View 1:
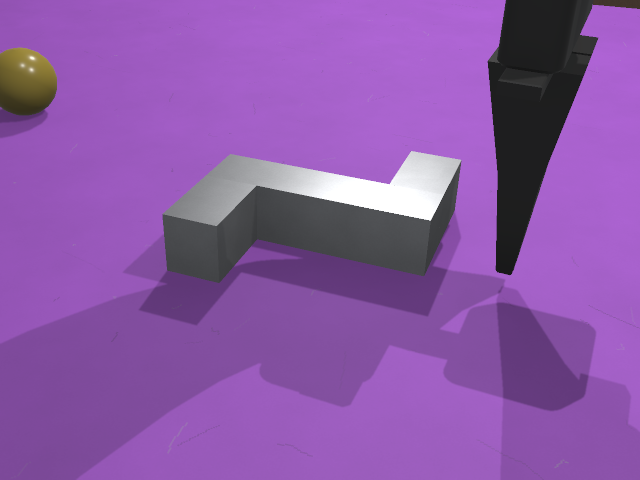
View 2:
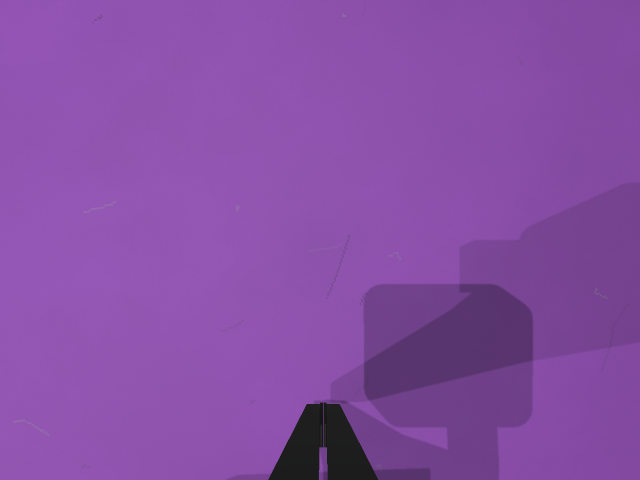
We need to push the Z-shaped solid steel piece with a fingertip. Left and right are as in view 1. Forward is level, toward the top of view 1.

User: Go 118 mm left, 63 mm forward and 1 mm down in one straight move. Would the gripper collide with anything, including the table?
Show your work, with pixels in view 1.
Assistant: Path of the gripper's tip: (505, 268) to (273, 203)
Height above the table: 9 mm to 7 mm
After 33 mm, a finger hits the Z-shaped solid steel piece at (432, 215).
Answer: Yes.
